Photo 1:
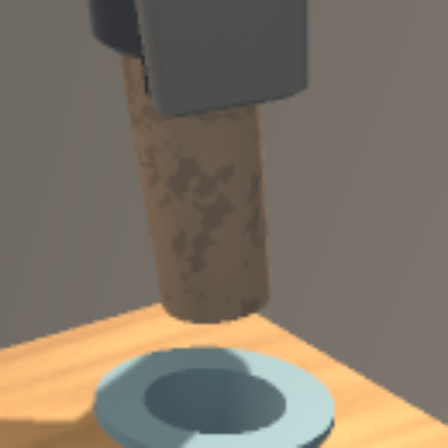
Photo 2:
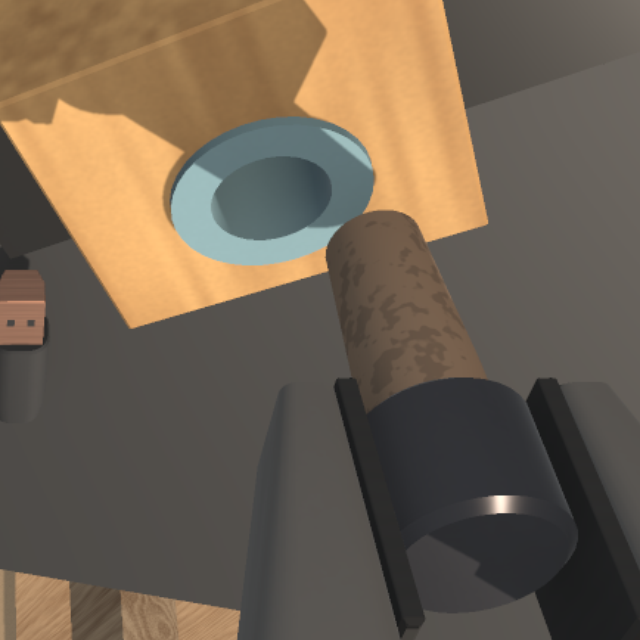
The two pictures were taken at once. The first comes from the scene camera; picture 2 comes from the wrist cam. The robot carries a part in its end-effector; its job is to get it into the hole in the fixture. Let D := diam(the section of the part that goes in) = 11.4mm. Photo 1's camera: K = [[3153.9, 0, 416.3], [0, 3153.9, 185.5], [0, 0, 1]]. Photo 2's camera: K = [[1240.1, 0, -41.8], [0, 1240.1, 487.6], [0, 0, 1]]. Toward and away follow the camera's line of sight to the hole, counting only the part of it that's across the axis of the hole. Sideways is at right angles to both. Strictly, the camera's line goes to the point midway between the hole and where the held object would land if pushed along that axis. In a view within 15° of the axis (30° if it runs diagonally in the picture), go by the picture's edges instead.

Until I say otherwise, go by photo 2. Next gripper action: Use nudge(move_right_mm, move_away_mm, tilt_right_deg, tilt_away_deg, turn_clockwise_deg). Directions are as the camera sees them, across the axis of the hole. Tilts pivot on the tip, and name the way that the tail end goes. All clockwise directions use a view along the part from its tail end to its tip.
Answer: nudge(-9.1, -5.6, -4, 9, 0)
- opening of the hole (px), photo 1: (215, 400)
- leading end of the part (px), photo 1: (216, 298)
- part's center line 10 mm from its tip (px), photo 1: (205, 197)
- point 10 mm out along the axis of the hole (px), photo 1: (222, 296)
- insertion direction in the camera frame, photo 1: [-0.08, 0.91, 0.40]
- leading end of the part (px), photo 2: (373, 247)
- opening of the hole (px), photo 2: (270, 199)
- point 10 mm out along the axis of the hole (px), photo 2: (283, 273)
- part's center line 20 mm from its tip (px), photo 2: (418, 384)
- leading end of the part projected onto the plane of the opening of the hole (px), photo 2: (365, 213)
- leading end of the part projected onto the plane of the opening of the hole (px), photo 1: (213, 345)
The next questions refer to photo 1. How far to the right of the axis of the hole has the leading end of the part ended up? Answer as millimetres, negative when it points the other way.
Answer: 0
